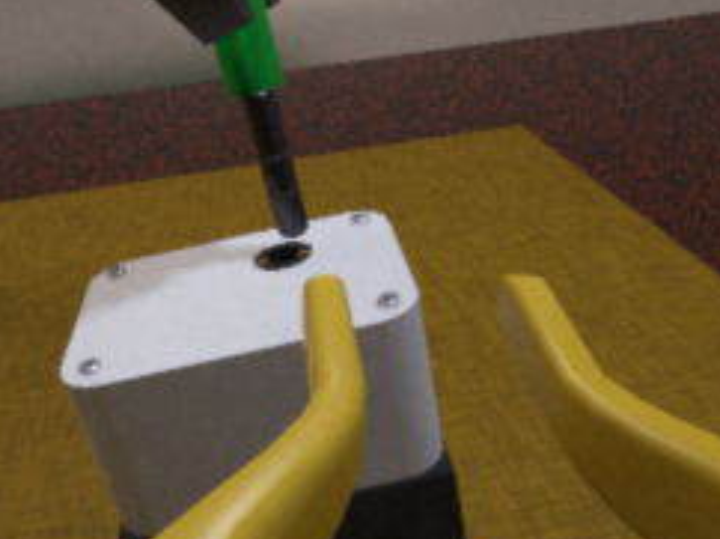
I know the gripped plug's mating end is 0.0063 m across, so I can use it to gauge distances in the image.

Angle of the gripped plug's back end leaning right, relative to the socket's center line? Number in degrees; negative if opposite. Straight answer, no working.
-2
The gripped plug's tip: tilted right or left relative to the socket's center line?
right
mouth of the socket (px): x=283, y=255
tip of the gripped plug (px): x=295, y=233
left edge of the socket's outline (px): x=266, y=259
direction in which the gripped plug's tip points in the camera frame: [0.21, 0.88, 0.43]
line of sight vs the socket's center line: 65°
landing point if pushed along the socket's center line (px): x=298, y=249
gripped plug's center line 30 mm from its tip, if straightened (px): x=260, y=88
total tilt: 3°
